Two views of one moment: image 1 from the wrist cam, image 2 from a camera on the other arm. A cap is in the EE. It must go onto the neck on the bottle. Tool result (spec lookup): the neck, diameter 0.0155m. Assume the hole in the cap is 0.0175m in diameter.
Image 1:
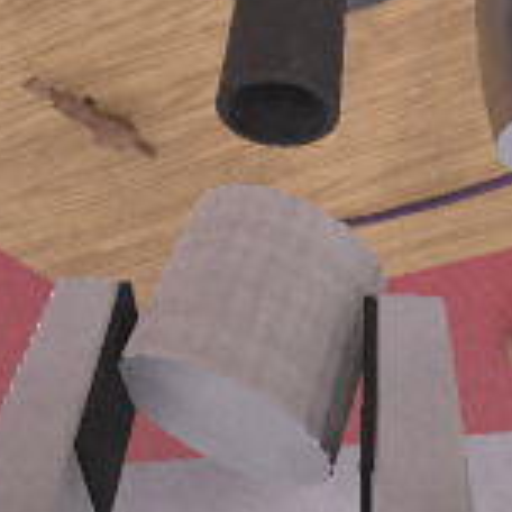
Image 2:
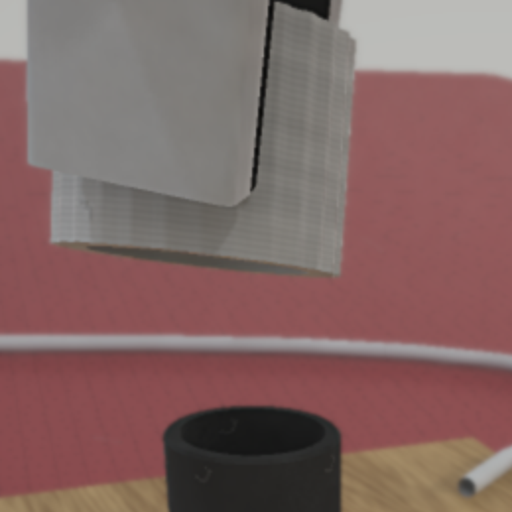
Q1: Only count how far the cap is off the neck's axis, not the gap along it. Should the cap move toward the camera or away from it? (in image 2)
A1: away
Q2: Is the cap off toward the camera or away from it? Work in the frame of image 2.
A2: toward
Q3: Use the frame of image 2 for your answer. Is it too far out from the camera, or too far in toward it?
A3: Too far in toward the camera, 1.8 mm.
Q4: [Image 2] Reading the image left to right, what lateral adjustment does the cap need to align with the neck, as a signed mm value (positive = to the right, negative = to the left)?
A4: +3.8 mm
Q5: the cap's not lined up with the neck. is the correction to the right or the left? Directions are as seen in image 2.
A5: to the right
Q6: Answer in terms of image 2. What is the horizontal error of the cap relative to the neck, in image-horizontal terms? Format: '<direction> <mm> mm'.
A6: left 3.8 mm
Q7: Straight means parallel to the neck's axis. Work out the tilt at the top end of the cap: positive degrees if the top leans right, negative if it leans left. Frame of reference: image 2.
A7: +6°
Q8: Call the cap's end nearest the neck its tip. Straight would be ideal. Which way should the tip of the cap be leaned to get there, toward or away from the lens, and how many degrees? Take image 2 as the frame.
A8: Away from the lens, 15°
